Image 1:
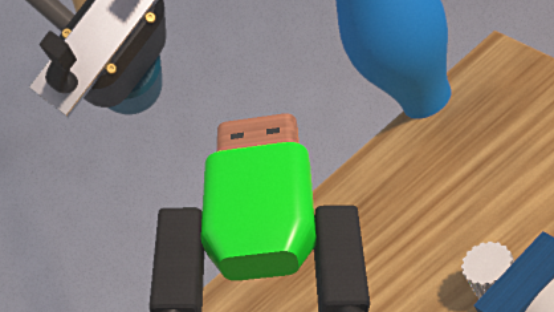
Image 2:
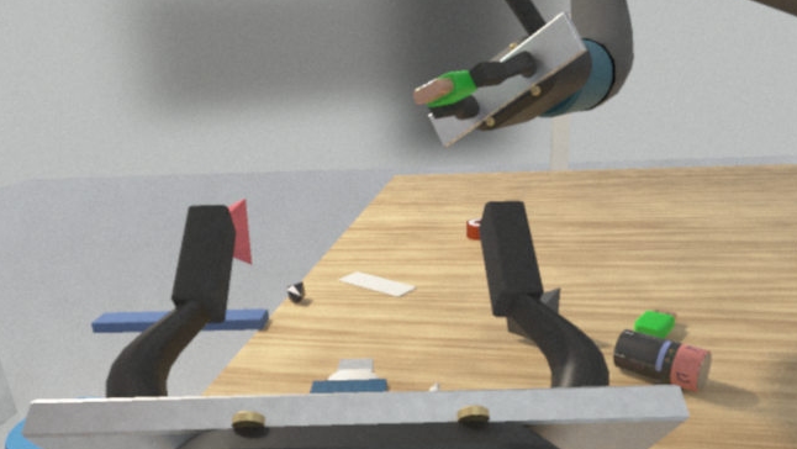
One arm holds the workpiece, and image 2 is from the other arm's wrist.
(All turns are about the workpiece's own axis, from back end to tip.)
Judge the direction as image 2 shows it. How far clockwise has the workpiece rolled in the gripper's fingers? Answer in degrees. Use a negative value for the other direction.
10
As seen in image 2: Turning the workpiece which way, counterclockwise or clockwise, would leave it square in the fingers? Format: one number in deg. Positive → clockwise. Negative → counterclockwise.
-10
